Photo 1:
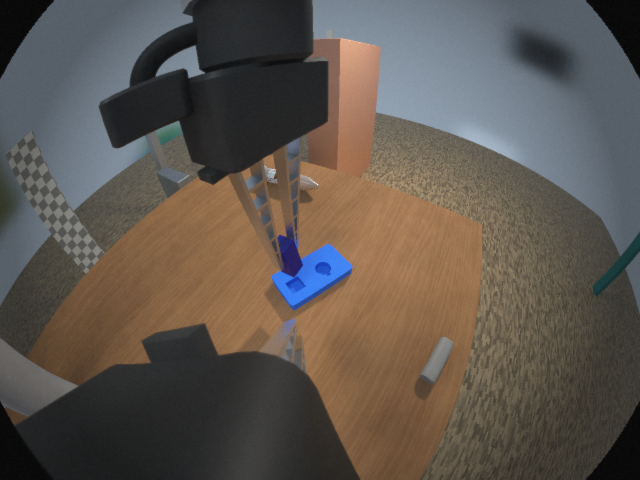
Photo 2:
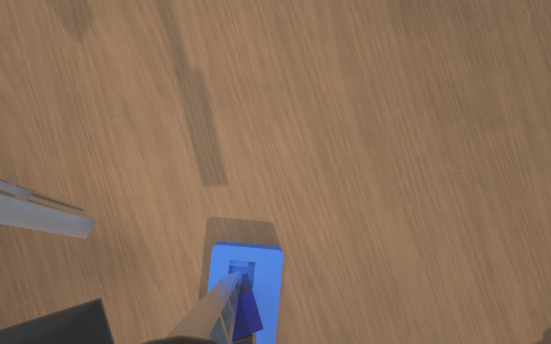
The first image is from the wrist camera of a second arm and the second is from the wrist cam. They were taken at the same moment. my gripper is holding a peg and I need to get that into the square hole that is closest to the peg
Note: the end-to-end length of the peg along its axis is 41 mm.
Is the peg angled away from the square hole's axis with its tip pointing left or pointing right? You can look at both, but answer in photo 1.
Right
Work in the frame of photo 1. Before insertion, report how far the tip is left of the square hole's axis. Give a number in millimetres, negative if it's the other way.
0.1
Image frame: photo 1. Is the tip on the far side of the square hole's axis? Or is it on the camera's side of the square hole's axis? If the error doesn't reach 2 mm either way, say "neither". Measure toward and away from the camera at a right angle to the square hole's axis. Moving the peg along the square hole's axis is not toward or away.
neither
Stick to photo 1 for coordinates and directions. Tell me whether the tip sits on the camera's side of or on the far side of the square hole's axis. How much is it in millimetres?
0.0 mm
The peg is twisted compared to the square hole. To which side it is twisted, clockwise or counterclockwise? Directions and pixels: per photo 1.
Counterclockwise
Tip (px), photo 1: (292, 268)
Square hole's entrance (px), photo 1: (295, 284)
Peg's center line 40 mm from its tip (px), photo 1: (281, 244)
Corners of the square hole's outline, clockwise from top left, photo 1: (285, 283), (297, 276), (305, 286), (293, 294)
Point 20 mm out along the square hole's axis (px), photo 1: (293, 275)
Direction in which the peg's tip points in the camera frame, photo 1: [0.16, 0.67, 0.73]
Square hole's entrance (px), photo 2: (241, 274)
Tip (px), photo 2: (237, 292)
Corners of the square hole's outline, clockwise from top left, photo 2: (229, 260), (255, 262), (252, 287), (226, 285)
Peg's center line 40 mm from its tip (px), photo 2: (239, 316)
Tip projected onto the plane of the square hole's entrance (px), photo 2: (241, 273)
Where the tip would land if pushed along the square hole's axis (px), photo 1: (295, 284)
